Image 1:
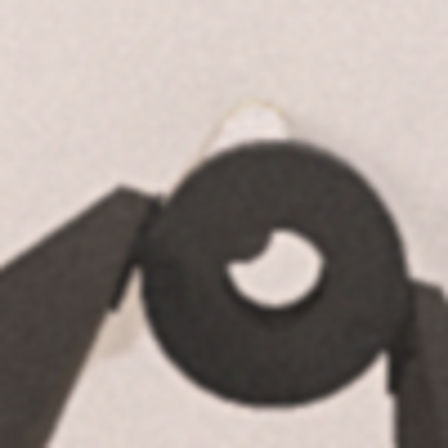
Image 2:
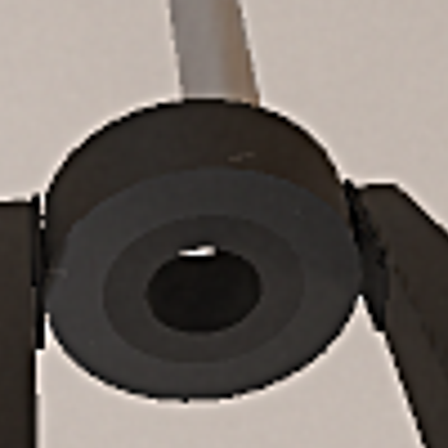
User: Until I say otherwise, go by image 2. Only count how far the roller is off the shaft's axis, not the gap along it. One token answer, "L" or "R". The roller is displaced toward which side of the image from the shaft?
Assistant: L
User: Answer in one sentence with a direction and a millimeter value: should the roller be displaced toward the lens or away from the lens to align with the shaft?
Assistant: It should be displaced 3 mm away from the lens.
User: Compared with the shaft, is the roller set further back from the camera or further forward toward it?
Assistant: Further forward
